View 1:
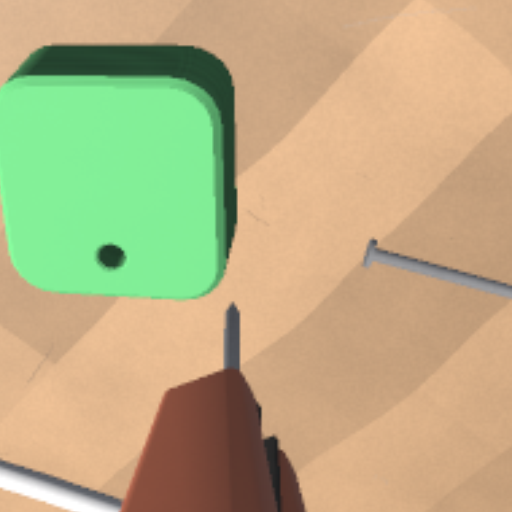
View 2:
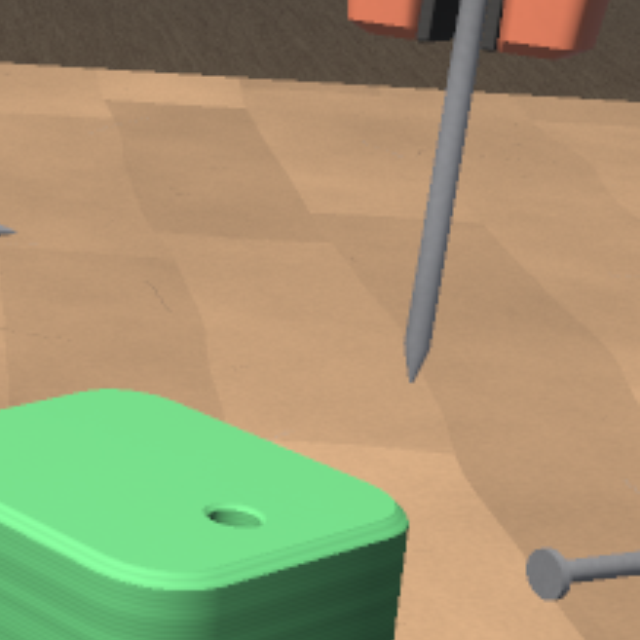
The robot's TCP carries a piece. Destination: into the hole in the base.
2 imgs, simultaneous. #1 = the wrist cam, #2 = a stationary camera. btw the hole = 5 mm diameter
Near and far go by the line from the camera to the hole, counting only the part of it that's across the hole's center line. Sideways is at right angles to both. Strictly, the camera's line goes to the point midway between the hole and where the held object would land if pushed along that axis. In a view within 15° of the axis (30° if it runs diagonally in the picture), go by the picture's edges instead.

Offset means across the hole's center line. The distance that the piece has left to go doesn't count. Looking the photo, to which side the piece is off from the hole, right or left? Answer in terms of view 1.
Right

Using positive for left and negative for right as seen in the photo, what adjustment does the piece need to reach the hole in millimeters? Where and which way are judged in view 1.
+21.5 mm

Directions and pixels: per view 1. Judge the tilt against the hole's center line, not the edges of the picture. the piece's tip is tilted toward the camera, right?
no

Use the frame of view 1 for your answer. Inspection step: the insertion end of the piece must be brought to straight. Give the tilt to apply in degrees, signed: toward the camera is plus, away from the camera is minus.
5°

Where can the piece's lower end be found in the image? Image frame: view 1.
(232, 303)

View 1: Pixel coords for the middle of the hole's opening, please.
(111, 258)

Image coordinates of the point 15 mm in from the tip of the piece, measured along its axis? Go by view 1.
(231, 354)

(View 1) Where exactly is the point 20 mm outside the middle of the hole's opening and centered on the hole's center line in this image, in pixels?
(82, 324)

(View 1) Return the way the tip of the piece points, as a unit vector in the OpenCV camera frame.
[0.00, -0.48, 0.87]

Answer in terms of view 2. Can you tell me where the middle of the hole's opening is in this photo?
(235, 515)

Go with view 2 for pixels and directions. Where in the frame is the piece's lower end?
(411, 382)

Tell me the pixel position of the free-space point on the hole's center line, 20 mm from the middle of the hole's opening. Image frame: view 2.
(257, 317)

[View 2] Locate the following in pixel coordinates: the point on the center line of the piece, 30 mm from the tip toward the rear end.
(460, 84)

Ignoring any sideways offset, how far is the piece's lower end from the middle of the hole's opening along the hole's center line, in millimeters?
10.1 mm

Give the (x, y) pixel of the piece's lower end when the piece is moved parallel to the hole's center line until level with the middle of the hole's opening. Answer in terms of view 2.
(398, 477)

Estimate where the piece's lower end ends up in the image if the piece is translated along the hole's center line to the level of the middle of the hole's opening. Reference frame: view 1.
(240, 270)

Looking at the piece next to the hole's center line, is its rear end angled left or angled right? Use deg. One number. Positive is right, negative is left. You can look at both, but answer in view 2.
2

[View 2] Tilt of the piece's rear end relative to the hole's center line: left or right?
Right
